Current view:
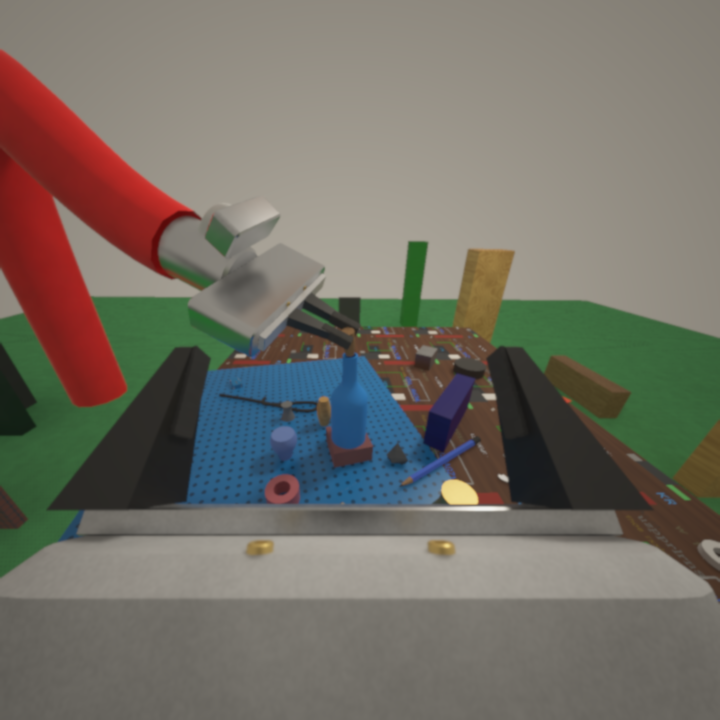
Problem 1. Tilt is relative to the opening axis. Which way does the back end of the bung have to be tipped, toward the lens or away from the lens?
Away from the lens
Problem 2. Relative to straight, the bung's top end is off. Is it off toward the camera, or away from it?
toward
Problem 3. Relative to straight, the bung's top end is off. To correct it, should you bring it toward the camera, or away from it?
away
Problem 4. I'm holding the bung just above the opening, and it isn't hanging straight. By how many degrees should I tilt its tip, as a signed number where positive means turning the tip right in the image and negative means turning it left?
-5.9°
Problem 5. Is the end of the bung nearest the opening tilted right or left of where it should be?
right
